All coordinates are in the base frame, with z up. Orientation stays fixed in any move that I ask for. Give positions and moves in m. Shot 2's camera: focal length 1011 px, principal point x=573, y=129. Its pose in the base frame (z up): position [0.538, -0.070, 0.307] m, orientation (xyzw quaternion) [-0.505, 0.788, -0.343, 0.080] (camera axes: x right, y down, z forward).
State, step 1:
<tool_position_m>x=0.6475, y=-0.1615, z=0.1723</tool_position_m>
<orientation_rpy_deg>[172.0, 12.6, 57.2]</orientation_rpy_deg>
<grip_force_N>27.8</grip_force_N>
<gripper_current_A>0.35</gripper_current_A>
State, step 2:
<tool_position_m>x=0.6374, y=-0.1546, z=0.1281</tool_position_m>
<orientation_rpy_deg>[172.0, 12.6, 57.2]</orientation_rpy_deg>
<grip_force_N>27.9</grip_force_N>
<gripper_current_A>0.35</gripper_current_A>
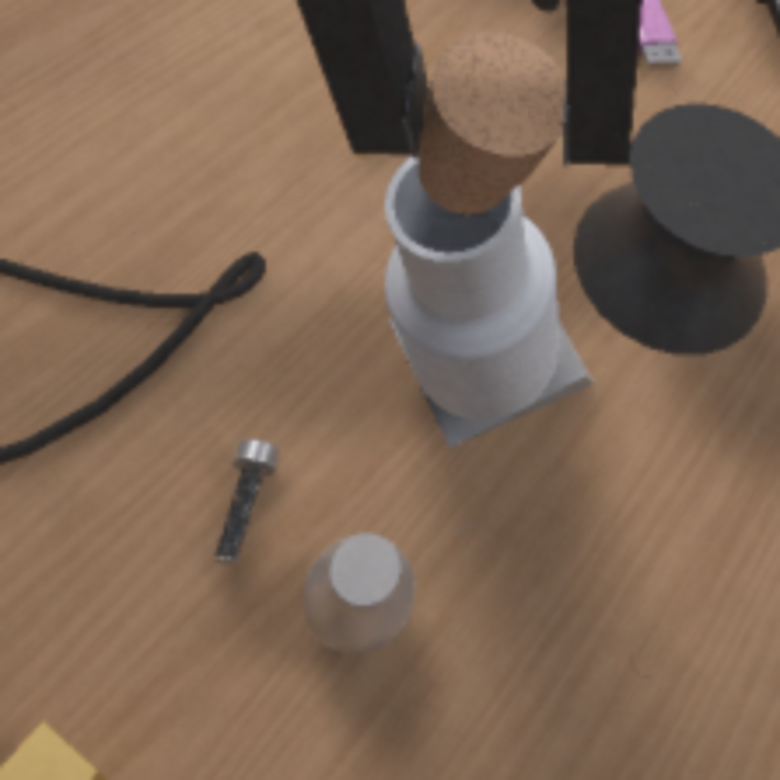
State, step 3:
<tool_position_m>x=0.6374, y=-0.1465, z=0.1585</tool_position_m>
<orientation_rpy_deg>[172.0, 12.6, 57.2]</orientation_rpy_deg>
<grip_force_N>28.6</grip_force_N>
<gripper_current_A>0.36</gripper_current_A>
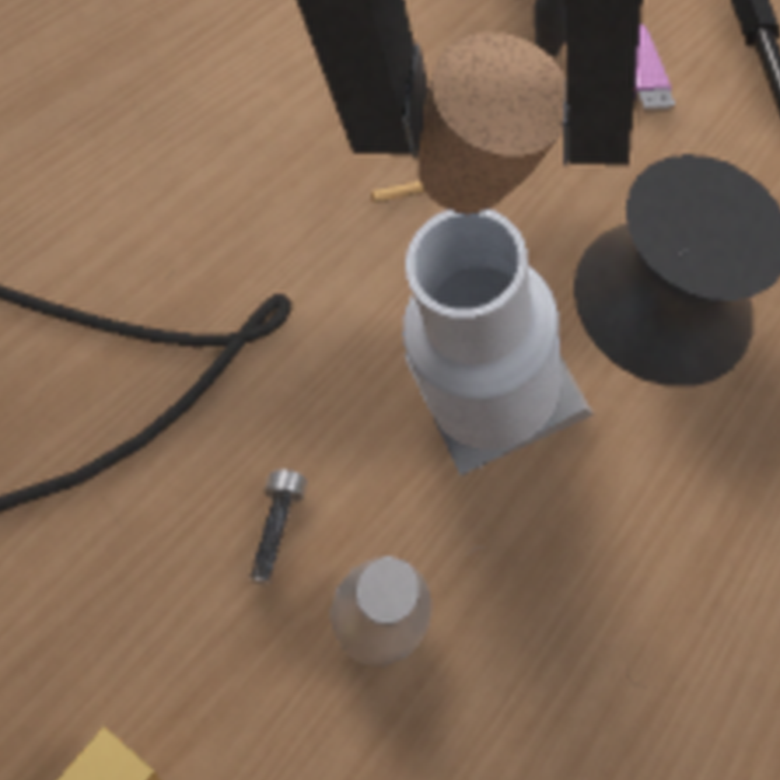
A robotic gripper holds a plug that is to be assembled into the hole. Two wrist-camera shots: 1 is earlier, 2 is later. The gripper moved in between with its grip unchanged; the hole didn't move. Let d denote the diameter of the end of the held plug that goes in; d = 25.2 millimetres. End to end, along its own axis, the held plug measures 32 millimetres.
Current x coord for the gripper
0.6374 m
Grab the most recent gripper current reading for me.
0.36 A
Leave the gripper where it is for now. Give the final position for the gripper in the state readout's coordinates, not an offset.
x=0.6374, y=-0.1465, z=0.1585
